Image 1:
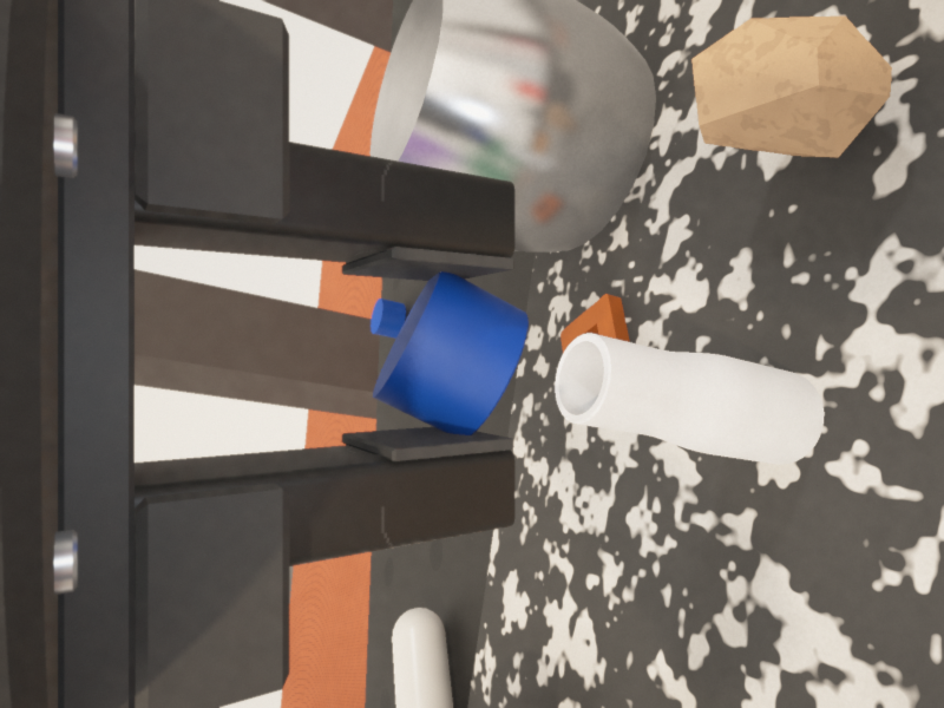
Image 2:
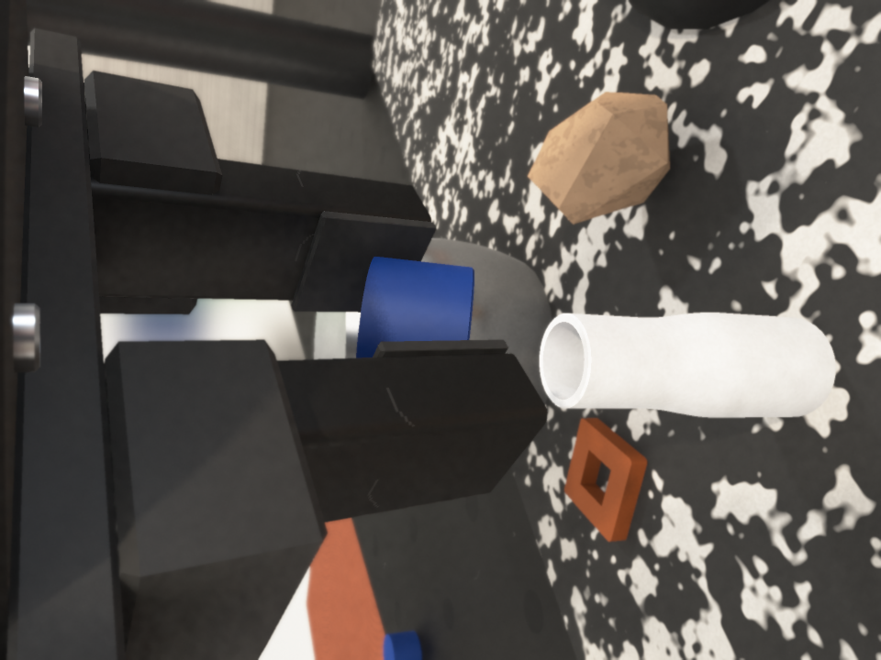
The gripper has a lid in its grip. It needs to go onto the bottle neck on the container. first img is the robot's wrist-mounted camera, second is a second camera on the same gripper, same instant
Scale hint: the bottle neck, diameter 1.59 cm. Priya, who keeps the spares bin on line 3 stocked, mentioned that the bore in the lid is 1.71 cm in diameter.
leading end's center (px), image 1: [492, 375]
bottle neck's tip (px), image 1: [580, 377]
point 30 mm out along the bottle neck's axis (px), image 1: [419, 346]
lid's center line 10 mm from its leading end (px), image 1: [432, 345]
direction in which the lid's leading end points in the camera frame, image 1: [0.87, 0.45, 0.20]
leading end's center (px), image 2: [465, 340]
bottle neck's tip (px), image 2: [562, 360]
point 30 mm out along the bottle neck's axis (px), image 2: [388, 355]
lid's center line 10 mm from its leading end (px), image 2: [397, 332]
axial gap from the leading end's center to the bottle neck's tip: 20 mm
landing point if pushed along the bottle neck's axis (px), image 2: [586, 344]
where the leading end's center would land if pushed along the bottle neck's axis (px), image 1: [602, 396]

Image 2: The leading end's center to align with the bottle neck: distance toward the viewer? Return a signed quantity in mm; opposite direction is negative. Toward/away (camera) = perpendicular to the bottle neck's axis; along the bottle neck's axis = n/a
-7

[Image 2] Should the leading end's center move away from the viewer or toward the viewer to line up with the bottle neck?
away

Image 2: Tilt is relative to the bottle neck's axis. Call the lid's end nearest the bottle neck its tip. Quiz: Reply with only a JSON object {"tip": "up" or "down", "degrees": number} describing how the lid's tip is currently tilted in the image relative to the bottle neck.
{"tip": "down", "degrees": 4.5}

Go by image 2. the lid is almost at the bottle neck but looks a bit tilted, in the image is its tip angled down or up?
its tip is angled down.

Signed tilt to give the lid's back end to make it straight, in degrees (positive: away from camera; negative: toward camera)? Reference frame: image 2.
-19.8°

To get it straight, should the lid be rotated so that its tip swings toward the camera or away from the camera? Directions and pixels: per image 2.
Away from the camera

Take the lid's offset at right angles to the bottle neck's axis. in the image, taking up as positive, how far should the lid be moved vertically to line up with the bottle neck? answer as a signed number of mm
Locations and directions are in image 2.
-3 mm

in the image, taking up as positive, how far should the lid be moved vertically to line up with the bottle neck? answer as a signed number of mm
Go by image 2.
-3 mm

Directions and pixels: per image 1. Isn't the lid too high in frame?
No

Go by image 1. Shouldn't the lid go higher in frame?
Yes

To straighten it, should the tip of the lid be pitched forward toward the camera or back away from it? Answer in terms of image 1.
The tip should be pitched back away from the camera.

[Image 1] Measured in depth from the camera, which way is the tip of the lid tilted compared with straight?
Toward the camera

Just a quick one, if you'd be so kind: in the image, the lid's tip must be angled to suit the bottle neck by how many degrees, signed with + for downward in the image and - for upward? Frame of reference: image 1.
-15.9°

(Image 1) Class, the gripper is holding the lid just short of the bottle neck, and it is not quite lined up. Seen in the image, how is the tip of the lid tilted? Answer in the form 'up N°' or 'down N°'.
down 15.9°
